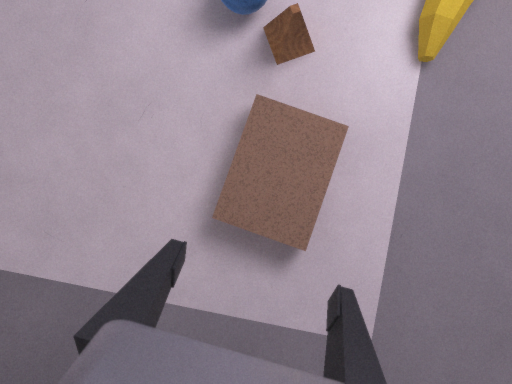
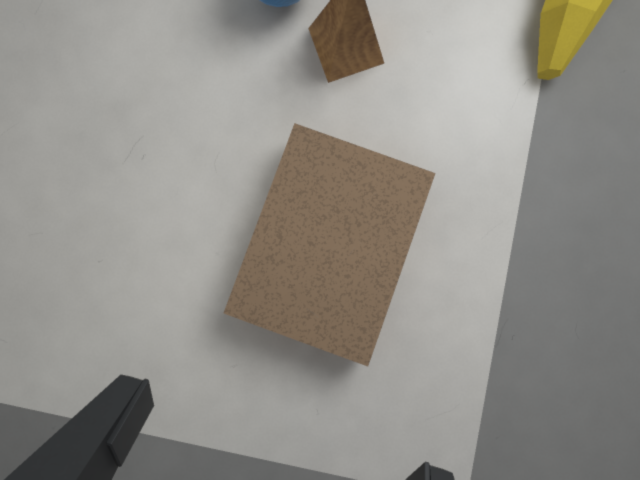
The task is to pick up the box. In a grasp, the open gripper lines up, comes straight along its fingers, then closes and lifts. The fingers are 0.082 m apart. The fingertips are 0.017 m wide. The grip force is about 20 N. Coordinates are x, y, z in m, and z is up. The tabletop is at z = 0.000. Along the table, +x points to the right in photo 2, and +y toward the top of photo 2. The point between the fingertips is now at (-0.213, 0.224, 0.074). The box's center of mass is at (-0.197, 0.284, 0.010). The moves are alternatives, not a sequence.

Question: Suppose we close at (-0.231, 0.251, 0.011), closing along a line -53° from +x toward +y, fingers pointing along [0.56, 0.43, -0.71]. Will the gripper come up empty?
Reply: Yes

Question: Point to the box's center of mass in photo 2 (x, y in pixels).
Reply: (330, 243)

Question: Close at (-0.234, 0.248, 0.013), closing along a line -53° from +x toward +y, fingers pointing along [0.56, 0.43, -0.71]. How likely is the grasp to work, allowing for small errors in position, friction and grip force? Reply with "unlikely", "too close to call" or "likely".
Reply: unlikely

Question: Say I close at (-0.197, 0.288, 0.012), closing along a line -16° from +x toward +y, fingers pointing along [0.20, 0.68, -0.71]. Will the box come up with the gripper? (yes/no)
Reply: yes

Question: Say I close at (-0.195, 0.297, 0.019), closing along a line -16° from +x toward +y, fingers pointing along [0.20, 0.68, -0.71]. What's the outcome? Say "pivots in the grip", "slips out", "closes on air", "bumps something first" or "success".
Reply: success

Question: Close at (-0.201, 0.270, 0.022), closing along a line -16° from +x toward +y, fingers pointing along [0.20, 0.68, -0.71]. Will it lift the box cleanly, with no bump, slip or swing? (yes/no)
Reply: yes

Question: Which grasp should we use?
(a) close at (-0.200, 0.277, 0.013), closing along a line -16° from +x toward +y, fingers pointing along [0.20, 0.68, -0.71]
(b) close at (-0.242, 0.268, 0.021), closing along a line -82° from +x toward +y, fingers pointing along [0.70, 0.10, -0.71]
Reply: (a)
